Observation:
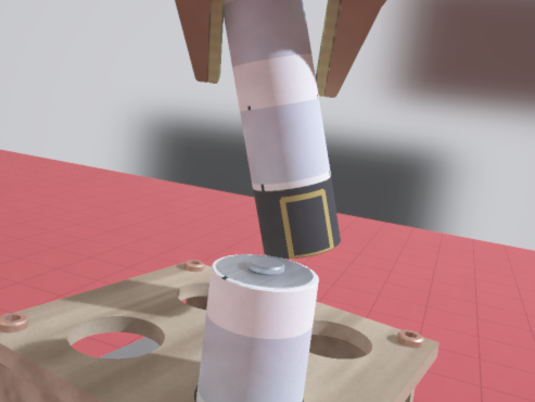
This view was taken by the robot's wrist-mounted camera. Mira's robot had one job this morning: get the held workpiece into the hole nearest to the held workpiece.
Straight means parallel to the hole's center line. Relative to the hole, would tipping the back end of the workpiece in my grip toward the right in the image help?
Yes
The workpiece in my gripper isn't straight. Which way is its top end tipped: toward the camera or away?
Toward the camera.
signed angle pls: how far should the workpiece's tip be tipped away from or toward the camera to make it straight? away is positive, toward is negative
-3°
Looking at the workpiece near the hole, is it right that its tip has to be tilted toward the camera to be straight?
Yes
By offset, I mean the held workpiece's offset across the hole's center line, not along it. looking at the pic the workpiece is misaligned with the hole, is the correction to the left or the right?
to the right
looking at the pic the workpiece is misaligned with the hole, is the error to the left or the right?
to the left
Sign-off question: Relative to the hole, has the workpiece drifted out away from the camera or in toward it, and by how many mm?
Out away from the camera, 4.9 mm
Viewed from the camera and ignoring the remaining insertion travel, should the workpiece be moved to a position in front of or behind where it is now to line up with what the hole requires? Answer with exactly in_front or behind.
in_front
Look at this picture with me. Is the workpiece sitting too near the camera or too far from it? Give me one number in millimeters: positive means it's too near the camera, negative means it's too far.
-4.9 mm
